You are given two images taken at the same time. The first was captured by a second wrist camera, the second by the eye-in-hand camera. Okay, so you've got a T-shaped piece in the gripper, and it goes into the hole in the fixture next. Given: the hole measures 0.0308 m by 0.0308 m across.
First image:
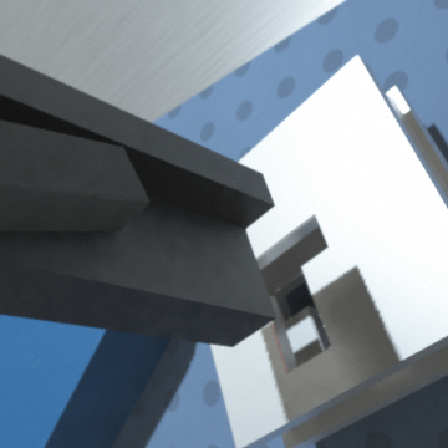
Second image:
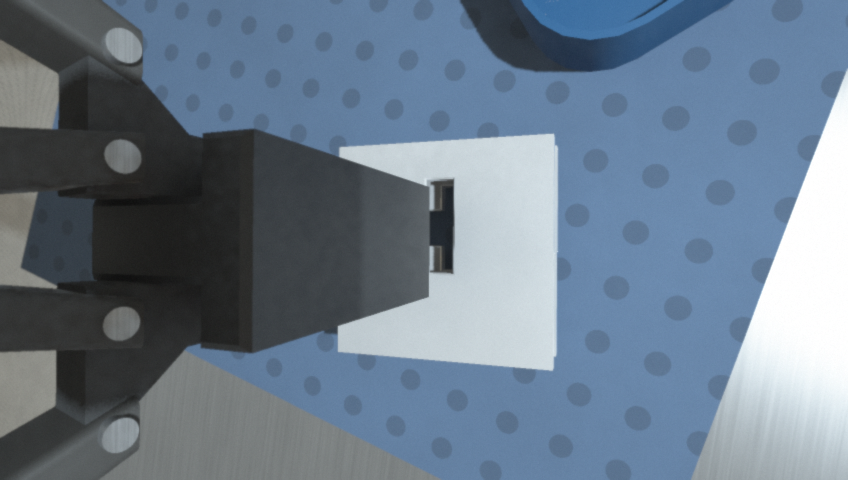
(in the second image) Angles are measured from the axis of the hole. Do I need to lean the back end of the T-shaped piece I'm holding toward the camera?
Yes.

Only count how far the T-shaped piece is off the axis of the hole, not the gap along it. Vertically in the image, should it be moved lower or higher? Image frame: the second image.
Higher

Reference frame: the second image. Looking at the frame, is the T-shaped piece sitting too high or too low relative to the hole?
Too low
